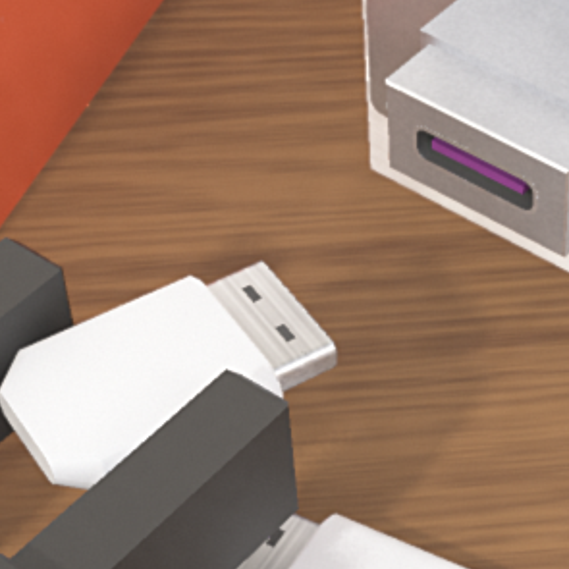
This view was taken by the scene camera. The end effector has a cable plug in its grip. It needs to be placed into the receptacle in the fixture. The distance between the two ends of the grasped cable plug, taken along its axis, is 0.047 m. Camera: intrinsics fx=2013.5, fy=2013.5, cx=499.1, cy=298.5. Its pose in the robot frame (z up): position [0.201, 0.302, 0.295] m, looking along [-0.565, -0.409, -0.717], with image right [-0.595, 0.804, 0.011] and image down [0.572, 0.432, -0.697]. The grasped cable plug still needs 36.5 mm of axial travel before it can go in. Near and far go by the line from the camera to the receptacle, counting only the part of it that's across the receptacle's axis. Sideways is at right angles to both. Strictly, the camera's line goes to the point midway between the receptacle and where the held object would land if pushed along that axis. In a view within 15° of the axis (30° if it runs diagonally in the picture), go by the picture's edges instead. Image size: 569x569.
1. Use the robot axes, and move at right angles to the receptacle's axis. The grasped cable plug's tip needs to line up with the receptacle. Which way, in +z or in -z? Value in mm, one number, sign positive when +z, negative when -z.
7.9
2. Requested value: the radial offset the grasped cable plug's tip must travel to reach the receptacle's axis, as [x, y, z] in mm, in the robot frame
[0.0, 7.1, 7.9]
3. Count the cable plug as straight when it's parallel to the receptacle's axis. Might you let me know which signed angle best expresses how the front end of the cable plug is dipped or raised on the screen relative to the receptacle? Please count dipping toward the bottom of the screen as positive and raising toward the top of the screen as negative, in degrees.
+16°
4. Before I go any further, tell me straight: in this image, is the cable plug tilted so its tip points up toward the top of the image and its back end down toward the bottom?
No
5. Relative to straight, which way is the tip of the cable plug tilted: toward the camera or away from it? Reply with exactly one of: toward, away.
toward
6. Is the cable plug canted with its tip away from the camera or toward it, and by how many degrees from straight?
Tip toward the camera, 10°
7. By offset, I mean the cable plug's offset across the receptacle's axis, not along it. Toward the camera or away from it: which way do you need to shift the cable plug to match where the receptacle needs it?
Toward
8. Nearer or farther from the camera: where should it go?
nearer
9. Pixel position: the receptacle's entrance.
(474, 169)
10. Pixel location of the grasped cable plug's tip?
(298, 312)
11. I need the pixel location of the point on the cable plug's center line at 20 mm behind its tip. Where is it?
(185, 364)
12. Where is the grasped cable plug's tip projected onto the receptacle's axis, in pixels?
(330, 297)
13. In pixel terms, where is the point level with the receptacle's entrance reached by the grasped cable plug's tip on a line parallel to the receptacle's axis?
(440, 187)
